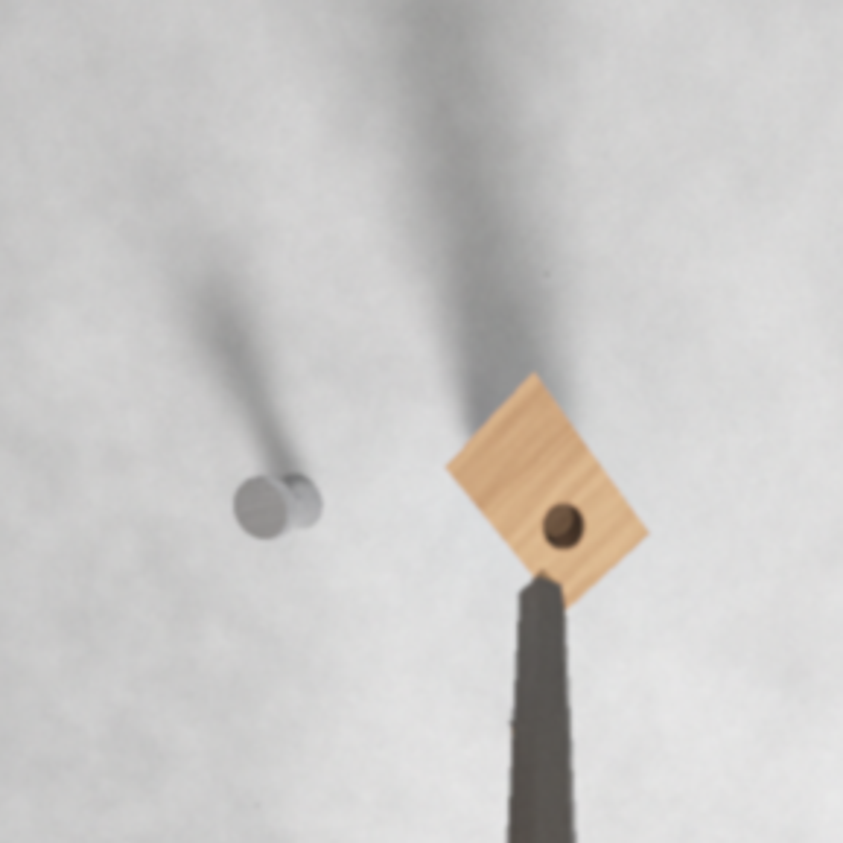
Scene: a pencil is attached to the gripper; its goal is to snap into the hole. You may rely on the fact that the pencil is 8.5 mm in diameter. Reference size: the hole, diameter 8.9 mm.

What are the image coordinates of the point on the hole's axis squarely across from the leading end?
[574, 539]

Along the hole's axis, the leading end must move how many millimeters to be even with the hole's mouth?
Unclear when looking along the axis: about 26 to 46 mm. A side view would help.

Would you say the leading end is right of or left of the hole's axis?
Left

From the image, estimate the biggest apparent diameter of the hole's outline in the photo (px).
48

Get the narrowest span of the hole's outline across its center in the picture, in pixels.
42

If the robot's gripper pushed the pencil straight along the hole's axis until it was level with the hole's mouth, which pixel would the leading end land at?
[536, 553]

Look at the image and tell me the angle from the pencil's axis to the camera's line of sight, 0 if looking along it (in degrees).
21

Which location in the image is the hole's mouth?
[563, 526]

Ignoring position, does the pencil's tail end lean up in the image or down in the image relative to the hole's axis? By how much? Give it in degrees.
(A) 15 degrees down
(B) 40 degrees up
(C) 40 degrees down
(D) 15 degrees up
A

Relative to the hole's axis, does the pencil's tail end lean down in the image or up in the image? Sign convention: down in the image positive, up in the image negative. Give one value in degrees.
15

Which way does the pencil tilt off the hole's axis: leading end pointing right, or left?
Right

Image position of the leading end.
[542, 571]

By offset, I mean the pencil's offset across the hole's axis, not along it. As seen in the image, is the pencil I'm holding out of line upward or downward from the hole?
downward

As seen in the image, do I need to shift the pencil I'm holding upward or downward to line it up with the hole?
upward
